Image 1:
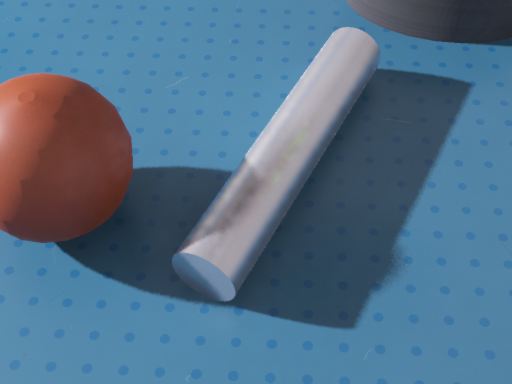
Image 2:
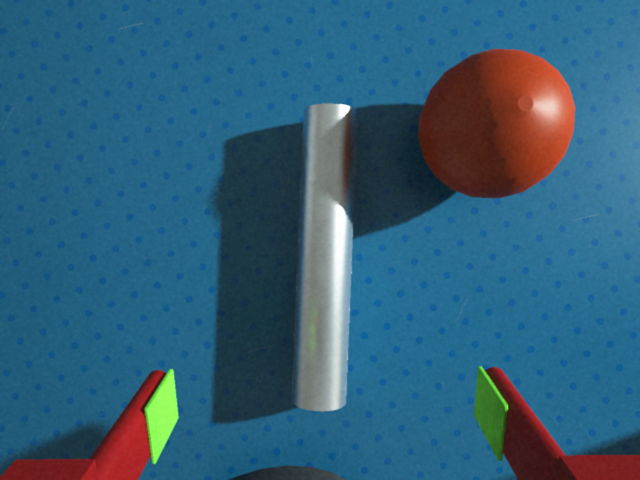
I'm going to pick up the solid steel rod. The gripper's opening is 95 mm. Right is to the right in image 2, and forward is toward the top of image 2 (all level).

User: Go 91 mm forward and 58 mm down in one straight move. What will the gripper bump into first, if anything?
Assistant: The ball
